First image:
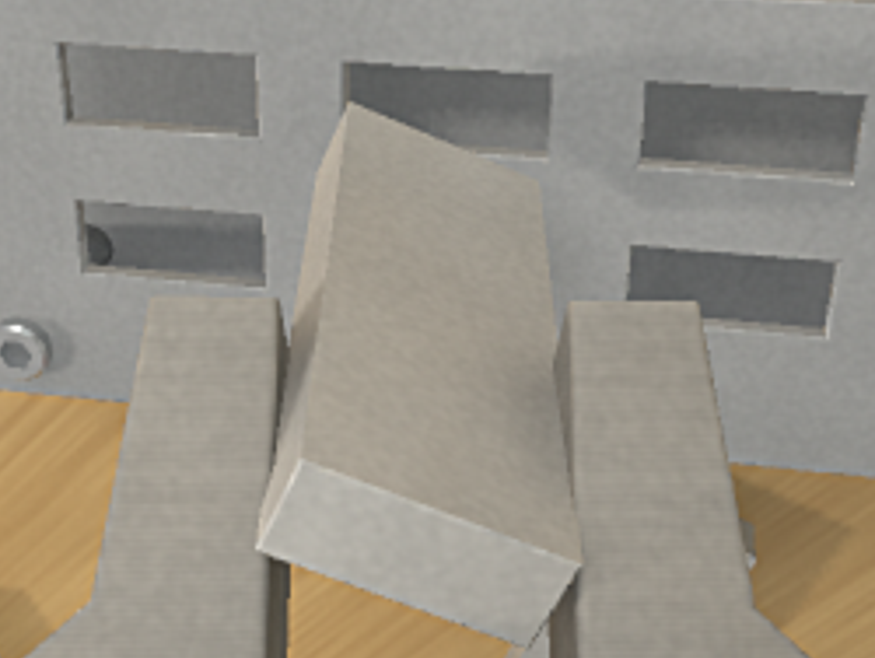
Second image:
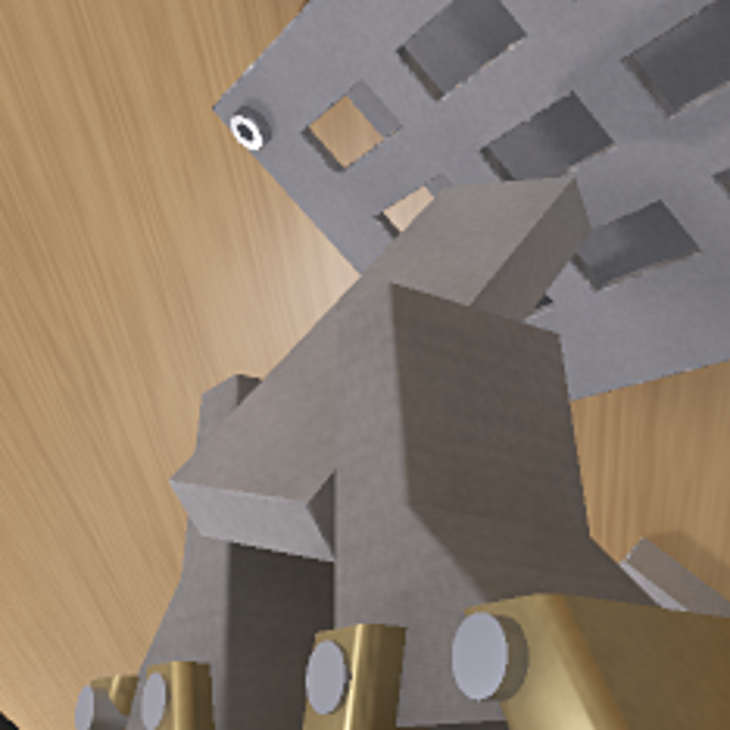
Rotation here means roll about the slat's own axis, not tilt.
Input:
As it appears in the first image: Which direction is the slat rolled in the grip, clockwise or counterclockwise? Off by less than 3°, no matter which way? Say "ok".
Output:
Clockwise

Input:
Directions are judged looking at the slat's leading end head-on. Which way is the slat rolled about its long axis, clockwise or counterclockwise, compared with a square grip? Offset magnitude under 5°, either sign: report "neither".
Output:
Counterclockwise

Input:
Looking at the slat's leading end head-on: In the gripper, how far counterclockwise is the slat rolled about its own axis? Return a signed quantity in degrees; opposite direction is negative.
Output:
23

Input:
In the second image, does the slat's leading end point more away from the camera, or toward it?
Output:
Away
